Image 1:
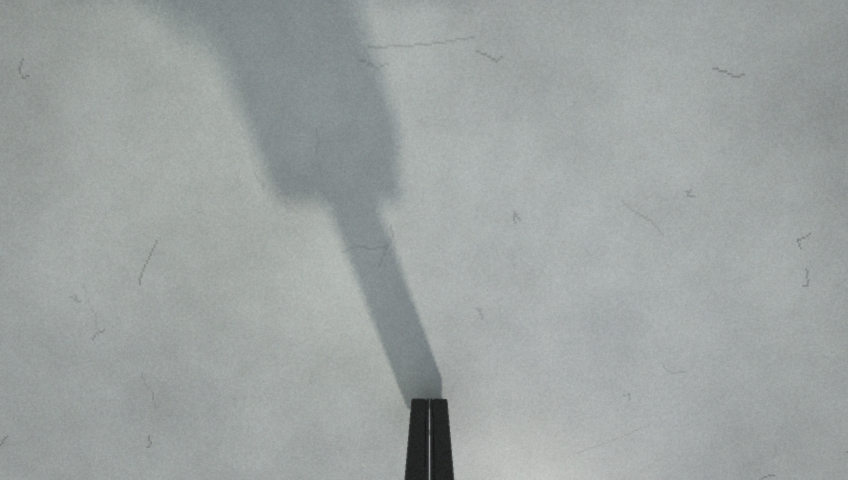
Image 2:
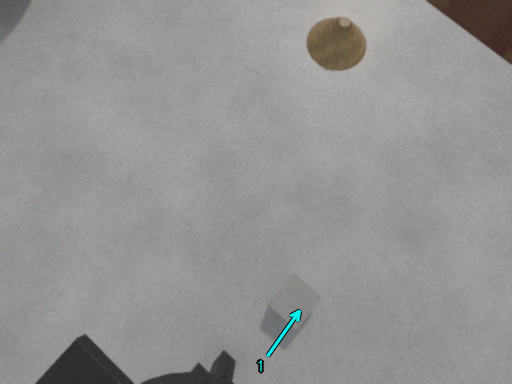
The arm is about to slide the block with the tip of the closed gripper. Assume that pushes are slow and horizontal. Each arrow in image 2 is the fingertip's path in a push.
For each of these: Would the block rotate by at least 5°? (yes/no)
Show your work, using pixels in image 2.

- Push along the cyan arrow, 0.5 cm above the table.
Center of mass: (294, 299)
Path: (268, 355) to (299, 311)
Looking along the push, its line passes 0.7 cm right of the center of mass.
Pushing on the right turns it counterclockwise.
Answer: yes
